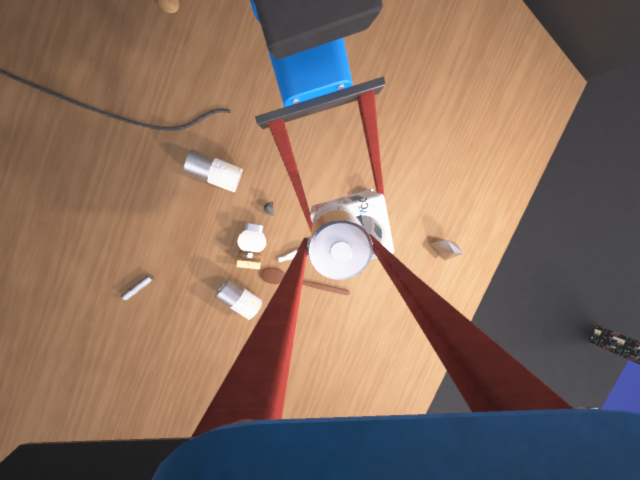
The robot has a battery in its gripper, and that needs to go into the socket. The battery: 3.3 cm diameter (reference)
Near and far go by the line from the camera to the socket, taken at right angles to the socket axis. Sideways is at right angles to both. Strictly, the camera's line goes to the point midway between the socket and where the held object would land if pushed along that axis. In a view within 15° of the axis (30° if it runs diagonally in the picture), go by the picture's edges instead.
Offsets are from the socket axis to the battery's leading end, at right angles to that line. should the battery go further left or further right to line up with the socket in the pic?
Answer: further right
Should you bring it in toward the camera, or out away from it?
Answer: Out away from it
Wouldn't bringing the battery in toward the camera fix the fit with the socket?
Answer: No
